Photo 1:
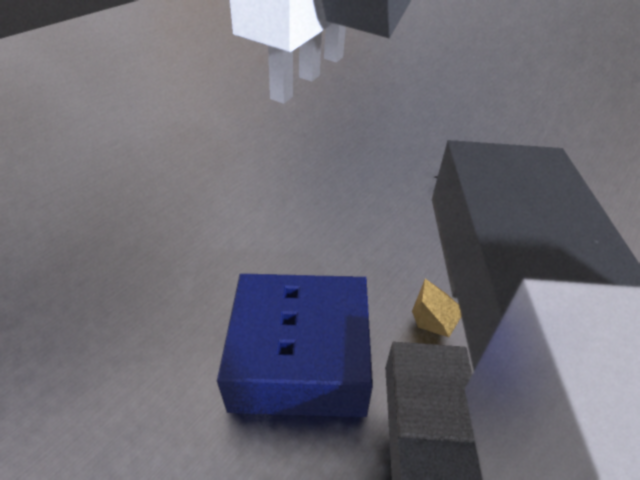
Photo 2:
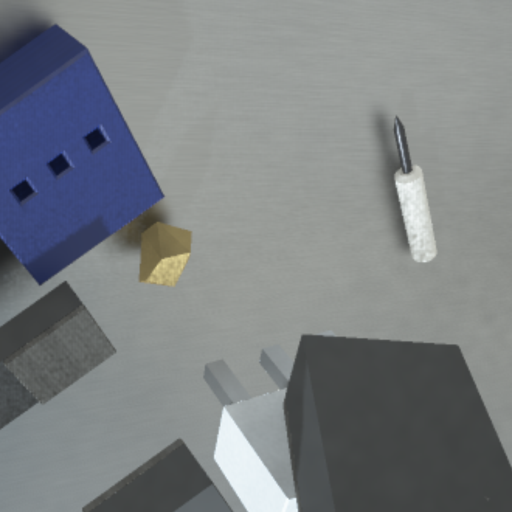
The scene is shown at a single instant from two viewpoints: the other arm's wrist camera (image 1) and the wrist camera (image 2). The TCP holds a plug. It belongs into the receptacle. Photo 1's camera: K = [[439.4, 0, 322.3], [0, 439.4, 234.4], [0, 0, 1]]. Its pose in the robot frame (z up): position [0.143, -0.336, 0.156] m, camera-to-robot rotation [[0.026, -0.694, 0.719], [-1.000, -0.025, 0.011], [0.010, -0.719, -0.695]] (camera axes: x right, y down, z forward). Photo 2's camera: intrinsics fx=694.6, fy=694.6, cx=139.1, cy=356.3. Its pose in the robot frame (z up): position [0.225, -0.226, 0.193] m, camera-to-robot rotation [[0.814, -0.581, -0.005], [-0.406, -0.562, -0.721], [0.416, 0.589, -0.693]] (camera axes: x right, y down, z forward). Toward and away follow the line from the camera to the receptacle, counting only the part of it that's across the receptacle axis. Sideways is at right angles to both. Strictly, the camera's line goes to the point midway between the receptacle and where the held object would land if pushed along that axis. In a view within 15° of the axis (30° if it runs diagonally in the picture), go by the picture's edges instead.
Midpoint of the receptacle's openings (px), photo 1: [289, 318]
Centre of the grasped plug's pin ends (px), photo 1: [309, 76]
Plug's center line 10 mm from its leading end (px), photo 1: [310, 33]
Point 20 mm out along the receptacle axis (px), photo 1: [286, 282]
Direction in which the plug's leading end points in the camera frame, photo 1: [-0.05, 0.69, 0.73]
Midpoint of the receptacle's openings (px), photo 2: [60, 165]
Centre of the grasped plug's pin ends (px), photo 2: [268, 353]
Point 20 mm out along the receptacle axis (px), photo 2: [87, 197]
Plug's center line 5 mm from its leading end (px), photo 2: [282, 370]
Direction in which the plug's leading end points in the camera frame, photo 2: [-0.39, -0.64, 0.66]
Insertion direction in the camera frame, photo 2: [-0.42, -0.59, 0.69]
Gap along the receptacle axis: 86.6 mm
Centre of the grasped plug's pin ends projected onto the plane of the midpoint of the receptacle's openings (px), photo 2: [98, 170]
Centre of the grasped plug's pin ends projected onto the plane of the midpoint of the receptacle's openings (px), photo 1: [311, 300]
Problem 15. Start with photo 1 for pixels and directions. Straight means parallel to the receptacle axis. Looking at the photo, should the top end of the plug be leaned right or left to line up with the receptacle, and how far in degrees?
Left, 2°
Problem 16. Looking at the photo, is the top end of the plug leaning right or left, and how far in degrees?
Right, 2°
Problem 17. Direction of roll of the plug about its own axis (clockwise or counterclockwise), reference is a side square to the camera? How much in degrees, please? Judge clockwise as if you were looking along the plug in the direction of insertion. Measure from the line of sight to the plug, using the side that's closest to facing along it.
30° clockwise
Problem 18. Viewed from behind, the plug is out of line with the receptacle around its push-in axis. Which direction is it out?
Clockwise
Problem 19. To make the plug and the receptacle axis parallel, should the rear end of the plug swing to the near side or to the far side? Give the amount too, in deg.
3° to the far side
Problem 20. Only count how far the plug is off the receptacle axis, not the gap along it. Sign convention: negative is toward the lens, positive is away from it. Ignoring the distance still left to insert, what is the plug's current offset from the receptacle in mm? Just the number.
7.4
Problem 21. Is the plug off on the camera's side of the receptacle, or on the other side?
the other side
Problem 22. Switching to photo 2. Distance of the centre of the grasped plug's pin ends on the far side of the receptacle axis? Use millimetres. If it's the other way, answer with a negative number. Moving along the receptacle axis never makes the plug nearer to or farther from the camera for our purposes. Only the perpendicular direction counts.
9.1
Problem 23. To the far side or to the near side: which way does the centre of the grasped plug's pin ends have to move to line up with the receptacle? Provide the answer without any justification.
Near side
